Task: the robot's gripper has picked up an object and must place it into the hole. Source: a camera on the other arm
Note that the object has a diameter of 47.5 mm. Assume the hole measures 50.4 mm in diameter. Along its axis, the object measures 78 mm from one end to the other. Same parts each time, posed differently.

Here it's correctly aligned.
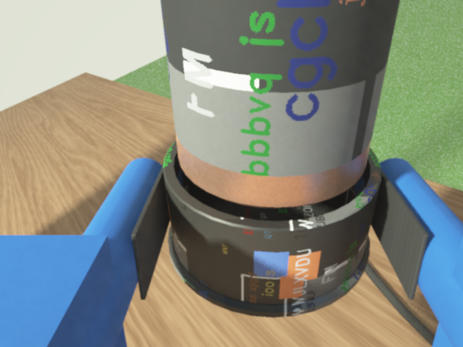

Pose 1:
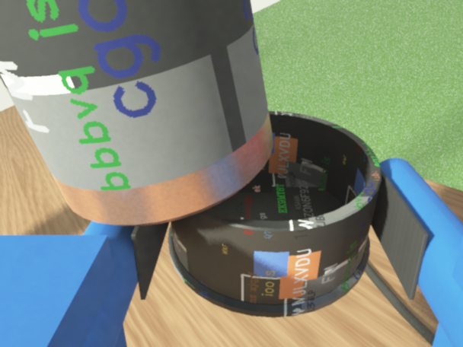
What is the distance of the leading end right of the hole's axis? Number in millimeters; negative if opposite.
-24.2
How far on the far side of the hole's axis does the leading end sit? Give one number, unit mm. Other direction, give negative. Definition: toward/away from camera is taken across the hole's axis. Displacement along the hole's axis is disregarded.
-9.9
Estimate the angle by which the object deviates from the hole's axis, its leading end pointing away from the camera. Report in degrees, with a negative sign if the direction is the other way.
-2
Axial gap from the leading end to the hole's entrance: 5.4 mm

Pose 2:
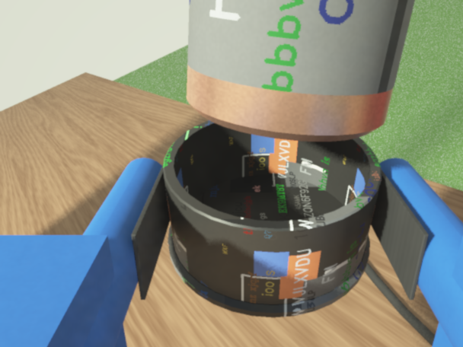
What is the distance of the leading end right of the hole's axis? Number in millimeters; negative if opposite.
2.7
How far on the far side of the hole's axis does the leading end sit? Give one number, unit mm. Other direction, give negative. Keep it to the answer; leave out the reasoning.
1.5
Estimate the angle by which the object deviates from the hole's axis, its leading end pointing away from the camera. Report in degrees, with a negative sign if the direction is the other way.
-11
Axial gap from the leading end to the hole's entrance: 12.6 mm

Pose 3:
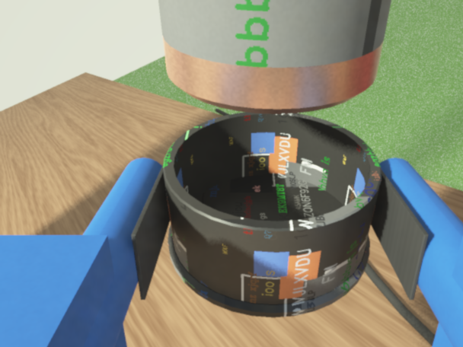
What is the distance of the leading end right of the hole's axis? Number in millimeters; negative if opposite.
-1.0
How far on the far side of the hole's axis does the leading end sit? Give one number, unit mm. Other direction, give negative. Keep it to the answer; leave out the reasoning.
2.2
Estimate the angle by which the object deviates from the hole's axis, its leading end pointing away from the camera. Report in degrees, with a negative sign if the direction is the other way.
0
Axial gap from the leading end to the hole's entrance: 22.0 mm

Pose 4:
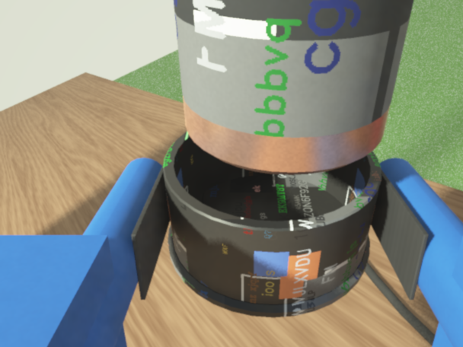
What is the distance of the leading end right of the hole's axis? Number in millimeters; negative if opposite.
2.6
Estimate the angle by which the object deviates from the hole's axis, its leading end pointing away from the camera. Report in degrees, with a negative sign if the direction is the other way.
0
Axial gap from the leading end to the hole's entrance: 9.5 mm

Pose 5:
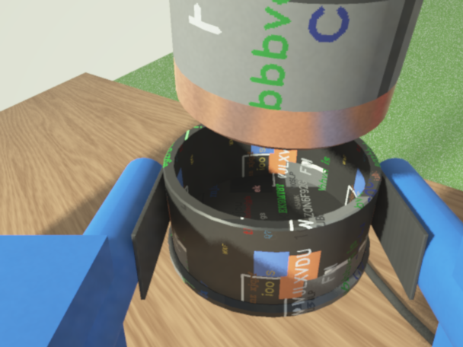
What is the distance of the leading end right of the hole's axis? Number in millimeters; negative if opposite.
1.7
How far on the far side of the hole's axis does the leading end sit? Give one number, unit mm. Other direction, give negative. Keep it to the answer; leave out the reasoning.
-2.0
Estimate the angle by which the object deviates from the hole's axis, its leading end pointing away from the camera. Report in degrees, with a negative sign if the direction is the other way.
6
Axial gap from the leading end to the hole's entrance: 18.8 mm

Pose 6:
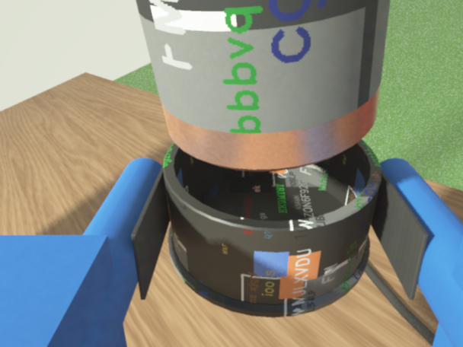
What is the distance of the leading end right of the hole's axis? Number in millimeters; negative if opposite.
-0.7
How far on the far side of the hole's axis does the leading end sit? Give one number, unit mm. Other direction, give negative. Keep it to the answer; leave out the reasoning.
-3.8
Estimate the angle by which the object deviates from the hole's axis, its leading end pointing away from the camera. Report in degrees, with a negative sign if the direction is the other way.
3
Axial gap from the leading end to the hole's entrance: 13.9 mm

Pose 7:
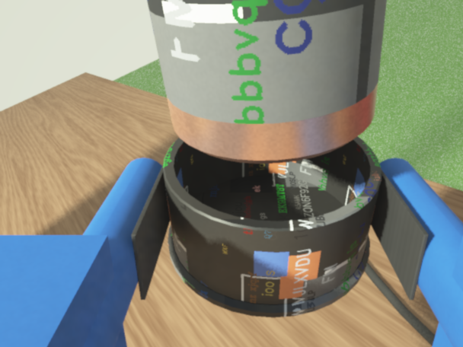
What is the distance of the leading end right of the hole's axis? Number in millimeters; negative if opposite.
-0.3
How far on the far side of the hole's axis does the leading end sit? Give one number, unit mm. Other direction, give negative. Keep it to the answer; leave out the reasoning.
-0.6
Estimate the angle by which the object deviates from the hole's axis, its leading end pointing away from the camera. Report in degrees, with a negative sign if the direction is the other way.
-1
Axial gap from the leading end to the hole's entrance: 12.3 mm
